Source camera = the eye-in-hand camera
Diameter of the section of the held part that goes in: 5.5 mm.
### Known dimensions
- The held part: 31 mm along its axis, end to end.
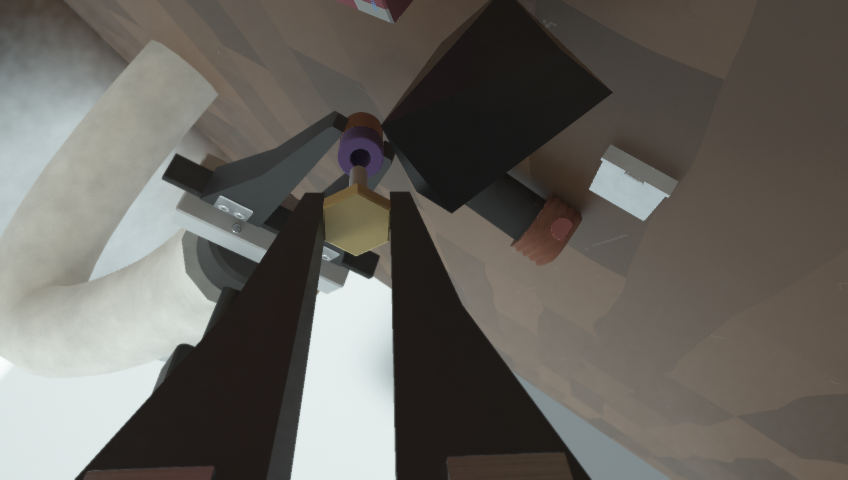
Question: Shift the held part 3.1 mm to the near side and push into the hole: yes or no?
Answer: No. That move goes the wrong way. Move the held part 3.1 mm to the far side. Then guide it straight in.
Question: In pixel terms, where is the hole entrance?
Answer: (360, 158)
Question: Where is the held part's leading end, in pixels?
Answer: (358, 173)
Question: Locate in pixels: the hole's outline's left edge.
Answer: (350, 158)
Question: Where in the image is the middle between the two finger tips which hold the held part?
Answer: (358, 201)
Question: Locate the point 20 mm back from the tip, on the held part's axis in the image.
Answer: (357, 205)
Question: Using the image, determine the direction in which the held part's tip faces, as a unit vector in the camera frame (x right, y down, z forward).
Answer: [-0.08, -0.53, 0.84]
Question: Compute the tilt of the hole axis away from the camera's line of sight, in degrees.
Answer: 25.2
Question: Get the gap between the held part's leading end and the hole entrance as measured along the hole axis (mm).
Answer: 17.2
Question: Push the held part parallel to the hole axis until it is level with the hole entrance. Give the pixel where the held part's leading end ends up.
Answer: (359, 150)
